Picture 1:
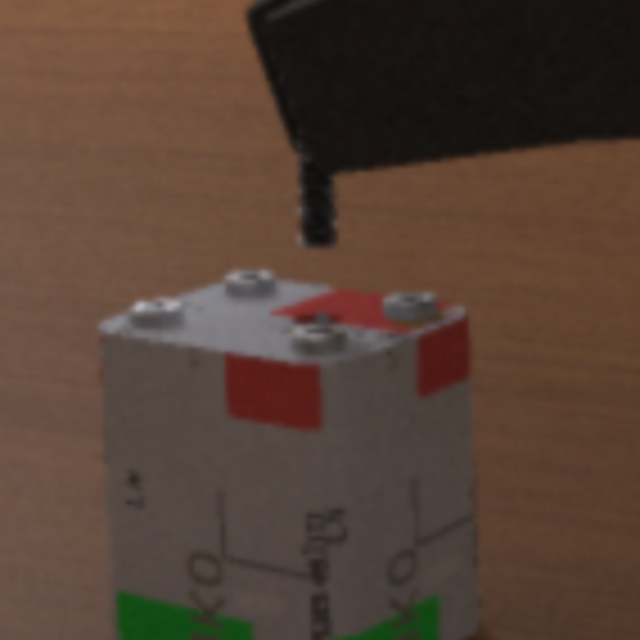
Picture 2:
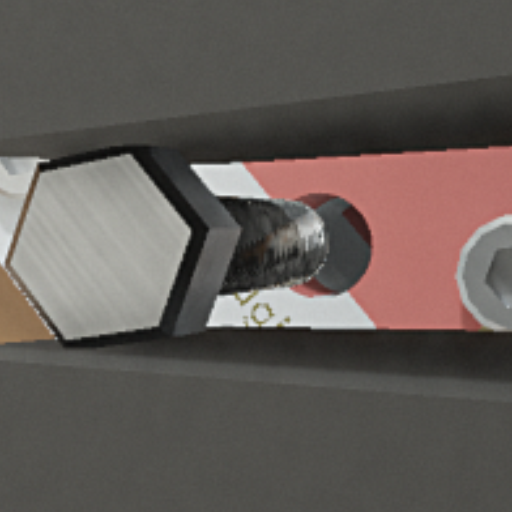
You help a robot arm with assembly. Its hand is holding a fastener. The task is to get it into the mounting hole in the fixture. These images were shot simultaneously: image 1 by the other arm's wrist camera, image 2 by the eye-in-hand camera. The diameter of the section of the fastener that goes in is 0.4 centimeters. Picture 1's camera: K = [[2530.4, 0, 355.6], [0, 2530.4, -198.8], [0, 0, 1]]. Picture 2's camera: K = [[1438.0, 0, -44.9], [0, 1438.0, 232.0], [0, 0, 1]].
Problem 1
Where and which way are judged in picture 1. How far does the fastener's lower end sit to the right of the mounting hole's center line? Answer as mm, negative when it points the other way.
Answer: 0.5

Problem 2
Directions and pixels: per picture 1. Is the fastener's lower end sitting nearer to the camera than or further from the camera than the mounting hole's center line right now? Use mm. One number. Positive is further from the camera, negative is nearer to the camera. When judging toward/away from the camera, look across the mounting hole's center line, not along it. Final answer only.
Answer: 0.3

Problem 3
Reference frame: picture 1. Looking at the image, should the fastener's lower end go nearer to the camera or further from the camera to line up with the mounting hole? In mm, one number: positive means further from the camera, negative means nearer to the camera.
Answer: -0.3

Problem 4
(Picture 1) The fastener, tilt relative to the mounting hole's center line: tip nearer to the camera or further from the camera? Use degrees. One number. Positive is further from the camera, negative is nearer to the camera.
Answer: 0
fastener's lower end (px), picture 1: (319, 244)
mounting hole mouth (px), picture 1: (317, 319)
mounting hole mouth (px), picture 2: (319, 245)
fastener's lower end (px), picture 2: (286, 243)
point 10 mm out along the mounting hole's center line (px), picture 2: (258, 247)
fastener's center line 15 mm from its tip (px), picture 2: (168, 246)
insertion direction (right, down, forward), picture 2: [0.48, 0.00, 0.88]
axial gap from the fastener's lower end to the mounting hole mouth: 7.6 mm
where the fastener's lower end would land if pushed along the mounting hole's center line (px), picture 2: (329, 242)
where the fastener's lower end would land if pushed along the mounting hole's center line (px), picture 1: (321, 319)

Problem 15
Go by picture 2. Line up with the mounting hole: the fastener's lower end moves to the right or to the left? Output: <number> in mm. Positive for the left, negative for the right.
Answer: 0.5

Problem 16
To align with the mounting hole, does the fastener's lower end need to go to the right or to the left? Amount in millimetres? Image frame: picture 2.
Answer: left, 0.5 mm
